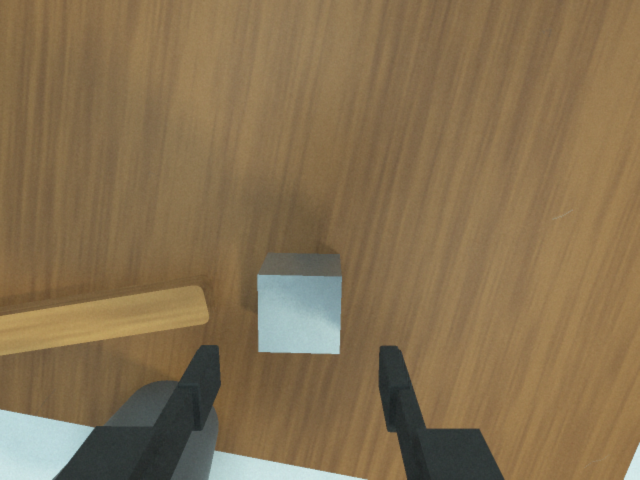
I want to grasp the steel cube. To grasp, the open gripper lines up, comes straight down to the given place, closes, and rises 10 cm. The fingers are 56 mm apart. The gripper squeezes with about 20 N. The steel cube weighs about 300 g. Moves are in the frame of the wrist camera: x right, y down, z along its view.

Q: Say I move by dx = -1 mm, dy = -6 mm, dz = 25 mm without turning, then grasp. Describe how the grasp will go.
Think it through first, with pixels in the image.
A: Open fingertips: (230, 335) and (368, 335)
Their height above the table: 38 mm
Way in: clear.
Between the pads: nothing. They close 4 mm short of it.
Answer: The fingers miss it, and close on air.

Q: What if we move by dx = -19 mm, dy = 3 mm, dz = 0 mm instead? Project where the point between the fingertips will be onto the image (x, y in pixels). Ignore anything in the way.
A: (245, 374)

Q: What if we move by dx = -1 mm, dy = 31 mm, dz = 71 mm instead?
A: (303, 389)

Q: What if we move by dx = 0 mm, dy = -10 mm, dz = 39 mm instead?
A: (303, 319)

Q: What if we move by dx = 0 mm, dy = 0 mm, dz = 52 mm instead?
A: (304, 335)

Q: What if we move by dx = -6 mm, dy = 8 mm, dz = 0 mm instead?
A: (282, 389)

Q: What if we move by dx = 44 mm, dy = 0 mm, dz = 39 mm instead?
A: (404, 342)
